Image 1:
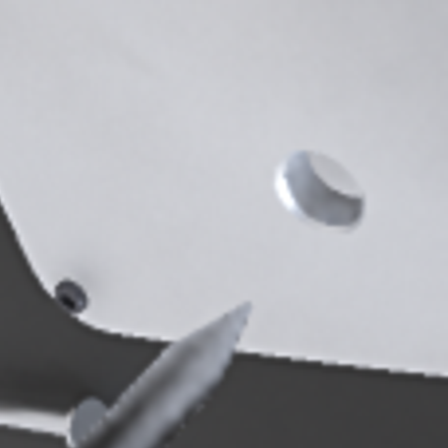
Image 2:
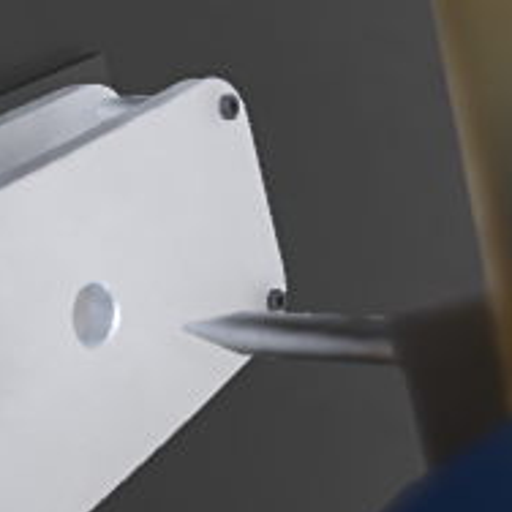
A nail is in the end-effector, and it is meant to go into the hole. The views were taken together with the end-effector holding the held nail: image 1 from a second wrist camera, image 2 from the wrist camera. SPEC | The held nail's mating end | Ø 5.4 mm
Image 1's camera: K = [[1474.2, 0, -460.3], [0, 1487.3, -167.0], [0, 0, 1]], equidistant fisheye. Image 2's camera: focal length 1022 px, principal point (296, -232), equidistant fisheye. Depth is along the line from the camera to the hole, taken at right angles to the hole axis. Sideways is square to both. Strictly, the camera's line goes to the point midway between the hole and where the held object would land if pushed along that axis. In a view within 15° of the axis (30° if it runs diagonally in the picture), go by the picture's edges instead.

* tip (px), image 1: (248, 305)
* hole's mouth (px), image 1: (320, 193)
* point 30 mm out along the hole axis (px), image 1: (125, 427)
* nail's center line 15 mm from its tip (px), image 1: (139, 425)
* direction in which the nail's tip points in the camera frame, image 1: [0.79, -0.45, 0.42]
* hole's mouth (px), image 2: (96, 315)
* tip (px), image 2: (183, 326)
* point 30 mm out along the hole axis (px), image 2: (306, 333)
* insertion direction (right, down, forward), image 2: [-0.87, 0.21, 0.44]
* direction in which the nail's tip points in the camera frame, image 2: [-0.89, 0.19, 0.42]
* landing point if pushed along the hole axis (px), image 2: (89, 316)
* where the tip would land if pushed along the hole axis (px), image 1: (333, 197)

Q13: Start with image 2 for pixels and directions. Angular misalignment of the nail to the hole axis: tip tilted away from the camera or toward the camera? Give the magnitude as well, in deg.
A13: toward, 2 degrees

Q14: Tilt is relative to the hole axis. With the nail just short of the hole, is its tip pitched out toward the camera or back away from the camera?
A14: Out toward the camera

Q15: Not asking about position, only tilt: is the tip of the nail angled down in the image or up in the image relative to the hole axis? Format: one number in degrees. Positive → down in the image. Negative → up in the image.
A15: 0

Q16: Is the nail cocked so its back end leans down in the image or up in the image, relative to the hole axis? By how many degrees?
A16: 0 degrees

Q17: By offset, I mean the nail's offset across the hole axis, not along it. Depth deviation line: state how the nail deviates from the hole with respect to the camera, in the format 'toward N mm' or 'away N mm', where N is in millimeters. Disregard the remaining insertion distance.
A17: toward 1.3 mm

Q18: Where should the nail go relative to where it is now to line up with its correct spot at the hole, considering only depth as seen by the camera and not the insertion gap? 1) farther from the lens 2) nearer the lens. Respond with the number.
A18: 1
